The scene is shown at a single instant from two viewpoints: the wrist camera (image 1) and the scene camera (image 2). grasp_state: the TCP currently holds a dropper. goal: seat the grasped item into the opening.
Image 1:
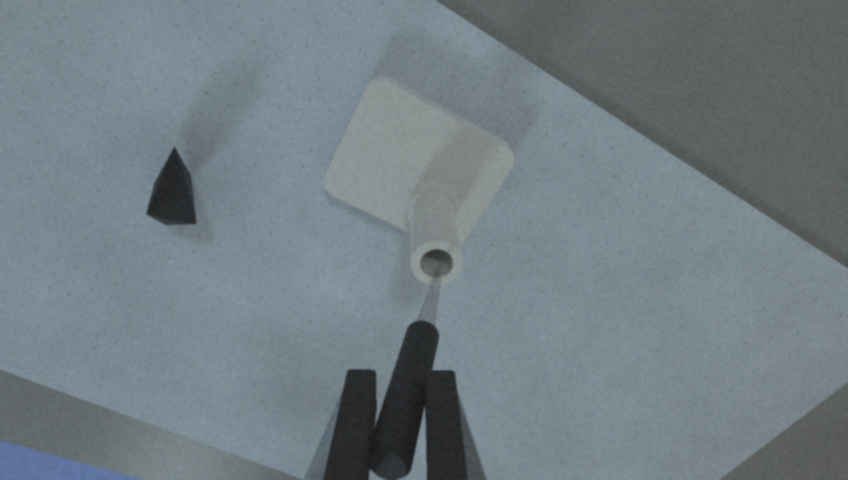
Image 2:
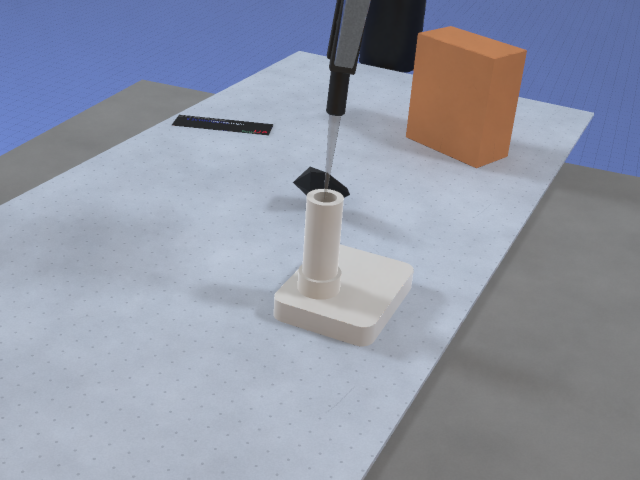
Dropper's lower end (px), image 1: [441, 265]
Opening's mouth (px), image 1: [436, 263]
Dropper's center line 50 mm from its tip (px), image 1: [418, 349]
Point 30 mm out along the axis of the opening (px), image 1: [440, 313]
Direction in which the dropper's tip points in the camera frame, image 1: [0.17, -0.39, 0.91]
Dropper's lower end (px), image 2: [324, 198]
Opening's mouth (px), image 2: [325, 197]
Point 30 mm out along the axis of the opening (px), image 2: [329, 141]
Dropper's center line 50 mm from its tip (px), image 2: [337, 98]
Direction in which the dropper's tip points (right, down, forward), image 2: [-0.12, 0.94, 0.33]
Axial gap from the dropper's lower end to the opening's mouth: 0.3 mm
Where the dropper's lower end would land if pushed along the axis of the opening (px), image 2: [324, 198]
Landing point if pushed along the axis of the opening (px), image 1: [441, 264]

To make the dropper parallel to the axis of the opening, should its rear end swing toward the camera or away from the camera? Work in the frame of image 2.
Toward

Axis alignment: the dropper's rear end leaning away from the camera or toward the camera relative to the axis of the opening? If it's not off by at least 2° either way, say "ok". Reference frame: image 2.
Away

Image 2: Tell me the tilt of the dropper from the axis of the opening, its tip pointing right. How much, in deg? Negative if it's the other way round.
-2.9

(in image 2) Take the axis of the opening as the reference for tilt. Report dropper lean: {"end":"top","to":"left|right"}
{"end":"top","to":"right"}

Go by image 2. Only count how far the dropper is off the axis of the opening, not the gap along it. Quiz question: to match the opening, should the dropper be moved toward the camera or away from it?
Away from it

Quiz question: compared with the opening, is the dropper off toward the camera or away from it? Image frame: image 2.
Toward it

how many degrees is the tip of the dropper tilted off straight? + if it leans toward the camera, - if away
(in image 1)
-4.7°

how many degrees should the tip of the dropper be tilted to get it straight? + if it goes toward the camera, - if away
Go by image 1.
+4.7°
